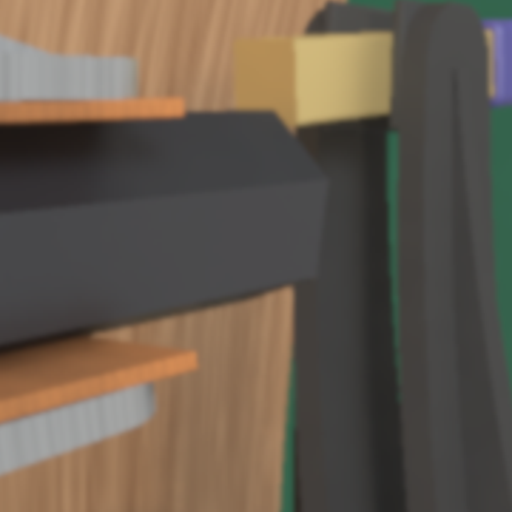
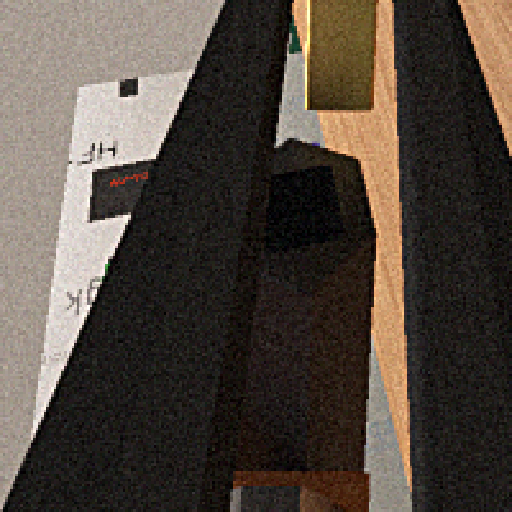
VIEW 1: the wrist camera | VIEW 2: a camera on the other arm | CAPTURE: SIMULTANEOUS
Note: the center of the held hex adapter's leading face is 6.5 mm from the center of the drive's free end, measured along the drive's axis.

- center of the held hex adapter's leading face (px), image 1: (262, 205)
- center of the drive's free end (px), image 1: (264, 82)
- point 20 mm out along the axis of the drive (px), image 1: (142, 93)
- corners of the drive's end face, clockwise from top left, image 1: (233, 38), (294, 37), (297, 126), (236, 125)
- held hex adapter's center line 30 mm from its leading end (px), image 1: (59, 231)
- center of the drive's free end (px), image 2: (339, 83)
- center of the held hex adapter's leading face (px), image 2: (300, 206)
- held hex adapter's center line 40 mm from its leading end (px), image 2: (291, 454)
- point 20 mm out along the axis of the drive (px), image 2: (334, 209)
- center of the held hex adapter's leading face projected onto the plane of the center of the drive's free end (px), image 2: (301, 160)
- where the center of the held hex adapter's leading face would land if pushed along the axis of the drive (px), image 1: (299, 197)

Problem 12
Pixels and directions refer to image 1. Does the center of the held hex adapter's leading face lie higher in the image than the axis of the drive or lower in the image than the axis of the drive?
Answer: lower

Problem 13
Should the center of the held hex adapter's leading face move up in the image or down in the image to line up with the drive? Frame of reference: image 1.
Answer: up

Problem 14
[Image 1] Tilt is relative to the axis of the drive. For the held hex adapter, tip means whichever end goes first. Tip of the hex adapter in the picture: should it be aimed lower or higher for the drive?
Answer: higher

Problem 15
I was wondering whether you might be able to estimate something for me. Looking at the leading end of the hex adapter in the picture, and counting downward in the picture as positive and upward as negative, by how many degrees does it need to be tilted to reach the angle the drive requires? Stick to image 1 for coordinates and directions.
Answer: -3°

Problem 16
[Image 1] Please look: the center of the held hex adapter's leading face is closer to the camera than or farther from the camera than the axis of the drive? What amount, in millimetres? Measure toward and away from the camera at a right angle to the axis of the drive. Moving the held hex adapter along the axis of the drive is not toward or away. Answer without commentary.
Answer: closer, 2.8 mm

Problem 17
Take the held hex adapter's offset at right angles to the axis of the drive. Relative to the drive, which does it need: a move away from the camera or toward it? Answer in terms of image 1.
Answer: away

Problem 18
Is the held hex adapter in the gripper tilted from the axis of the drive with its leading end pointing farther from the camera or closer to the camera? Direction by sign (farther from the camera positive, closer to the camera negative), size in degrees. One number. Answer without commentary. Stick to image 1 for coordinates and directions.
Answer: 0

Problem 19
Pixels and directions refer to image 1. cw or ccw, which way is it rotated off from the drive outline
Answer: cw

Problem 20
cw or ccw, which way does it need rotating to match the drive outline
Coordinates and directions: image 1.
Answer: ccw
